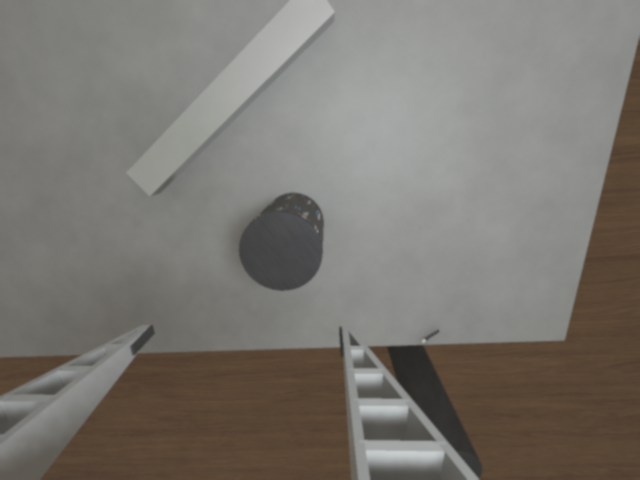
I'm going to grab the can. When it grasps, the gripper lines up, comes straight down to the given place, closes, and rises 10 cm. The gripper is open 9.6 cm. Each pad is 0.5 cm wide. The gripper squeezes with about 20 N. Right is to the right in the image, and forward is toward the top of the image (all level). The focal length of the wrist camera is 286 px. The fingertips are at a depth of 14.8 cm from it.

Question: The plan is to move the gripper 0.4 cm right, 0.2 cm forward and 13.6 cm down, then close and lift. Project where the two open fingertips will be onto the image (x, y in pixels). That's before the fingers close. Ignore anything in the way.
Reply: (238, 243) and (337, 242)

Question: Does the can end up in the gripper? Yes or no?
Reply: Yes
